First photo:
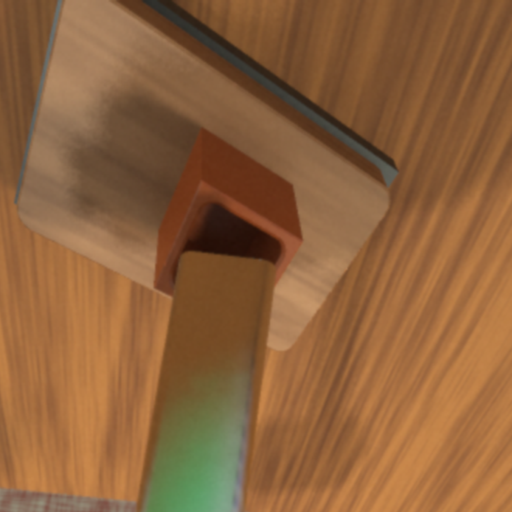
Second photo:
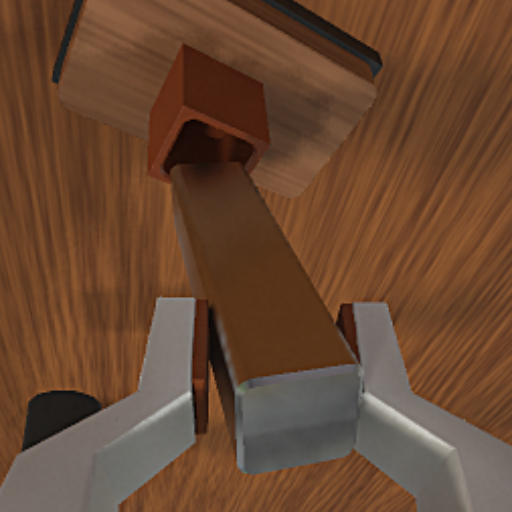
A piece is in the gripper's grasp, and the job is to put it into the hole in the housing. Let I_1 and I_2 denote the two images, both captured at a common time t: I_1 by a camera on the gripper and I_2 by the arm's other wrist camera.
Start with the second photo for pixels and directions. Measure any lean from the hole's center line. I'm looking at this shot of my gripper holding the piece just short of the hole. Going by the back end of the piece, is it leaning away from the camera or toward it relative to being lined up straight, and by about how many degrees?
Toward the camera, 21°
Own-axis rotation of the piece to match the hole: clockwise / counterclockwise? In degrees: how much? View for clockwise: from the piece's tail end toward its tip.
26 deg clockwise
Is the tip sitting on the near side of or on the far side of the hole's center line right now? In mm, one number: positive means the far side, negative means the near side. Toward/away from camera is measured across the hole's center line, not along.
2.1
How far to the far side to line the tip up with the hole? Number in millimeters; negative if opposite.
-2.1
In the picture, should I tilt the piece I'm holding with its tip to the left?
No
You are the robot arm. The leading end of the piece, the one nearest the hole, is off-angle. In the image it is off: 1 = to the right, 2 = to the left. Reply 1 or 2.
2
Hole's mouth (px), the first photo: (226, 266)
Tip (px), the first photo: (227, 288)
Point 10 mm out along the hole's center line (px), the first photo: (226, 286)
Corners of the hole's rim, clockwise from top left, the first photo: (206, 199), (287, 246), (242, 322), (167, 284)
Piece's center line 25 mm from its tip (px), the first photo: (214, 377)
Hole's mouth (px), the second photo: (208, 161)
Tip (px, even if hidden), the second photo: (209, 198)
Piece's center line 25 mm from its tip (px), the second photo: (223, 232)
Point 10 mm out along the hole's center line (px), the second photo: (209, 182)
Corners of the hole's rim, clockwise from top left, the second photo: (188, 117), (257, 148), (225, 198), (159, 173)
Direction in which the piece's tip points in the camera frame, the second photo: [-0.29, -0.58, 0.76]
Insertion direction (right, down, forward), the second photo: [-0.13, -0.84, 0.53]
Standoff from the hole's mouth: 14.9 mm
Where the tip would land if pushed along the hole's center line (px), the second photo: (208, 166)
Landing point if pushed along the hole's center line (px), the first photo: (226, 257)
